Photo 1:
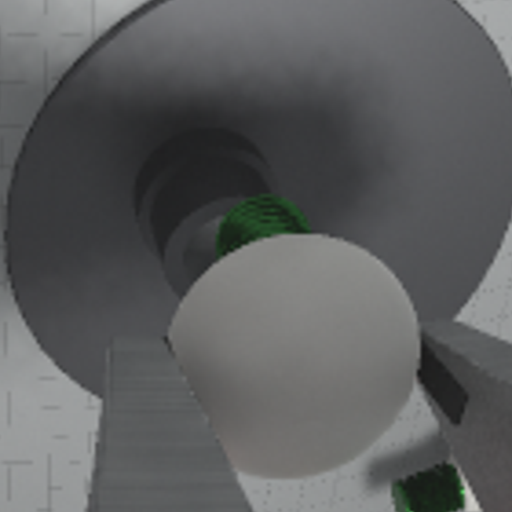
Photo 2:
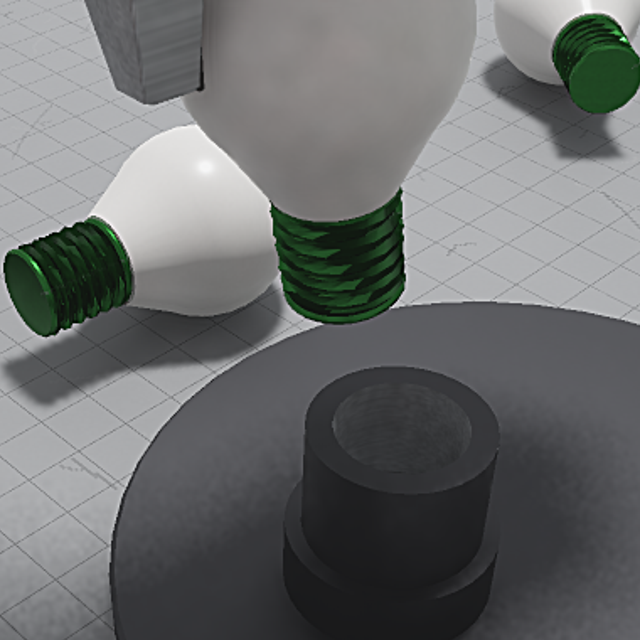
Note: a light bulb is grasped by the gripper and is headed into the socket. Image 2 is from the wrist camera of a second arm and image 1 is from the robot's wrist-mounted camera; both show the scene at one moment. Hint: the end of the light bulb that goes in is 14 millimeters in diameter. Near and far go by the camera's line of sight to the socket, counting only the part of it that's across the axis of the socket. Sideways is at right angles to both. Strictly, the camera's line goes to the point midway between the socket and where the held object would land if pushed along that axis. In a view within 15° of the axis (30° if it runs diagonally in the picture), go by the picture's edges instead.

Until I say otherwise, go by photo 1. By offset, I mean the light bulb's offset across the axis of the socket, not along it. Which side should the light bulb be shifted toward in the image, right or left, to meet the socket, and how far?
Left, 5.7 mm

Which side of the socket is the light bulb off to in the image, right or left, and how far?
Right, 5.7 mm

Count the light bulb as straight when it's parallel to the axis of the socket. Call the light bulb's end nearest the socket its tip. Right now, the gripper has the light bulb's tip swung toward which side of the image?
Right

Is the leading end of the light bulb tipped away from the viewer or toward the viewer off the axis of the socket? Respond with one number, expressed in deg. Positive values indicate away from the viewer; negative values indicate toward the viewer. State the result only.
6

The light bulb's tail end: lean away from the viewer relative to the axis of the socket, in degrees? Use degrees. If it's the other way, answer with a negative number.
-6

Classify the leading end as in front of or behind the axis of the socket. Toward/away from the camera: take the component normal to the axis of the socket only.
In front

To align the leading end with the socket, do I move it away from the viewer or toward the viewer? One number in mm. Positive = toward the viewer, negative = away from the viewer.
-9.4
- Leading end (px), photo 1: (261, 234)
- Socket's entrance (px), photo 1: (229, 254)
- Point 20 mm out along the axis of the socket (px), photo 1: (259, 323)
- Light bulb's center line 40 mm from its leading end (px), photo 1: (302, 401)
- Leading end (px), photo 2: (344, 287)
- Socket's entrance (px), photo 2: (402, 426)
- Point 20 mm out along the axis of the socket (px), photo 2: (417, 278)
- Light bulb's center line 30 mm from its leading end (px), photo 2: (320, 38)
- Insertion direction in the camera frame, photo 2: [-0.01, 0.74, 0.67]
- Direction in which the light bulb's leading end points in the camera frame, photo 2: [0.12, 0.69, 0.71]
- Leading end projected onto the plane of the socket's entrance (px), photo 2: (338, 377)
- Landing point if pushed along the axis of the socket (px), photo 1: (241, 195)

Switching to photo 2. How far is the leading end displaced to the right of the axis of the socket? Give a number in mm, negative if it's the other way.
-7.7

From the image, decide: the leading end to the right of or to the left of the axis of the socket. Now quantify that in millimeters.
Left, 7.7 mm

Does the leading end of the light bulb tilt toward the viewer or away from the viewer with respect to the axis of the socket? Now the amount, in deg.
Away, 5°
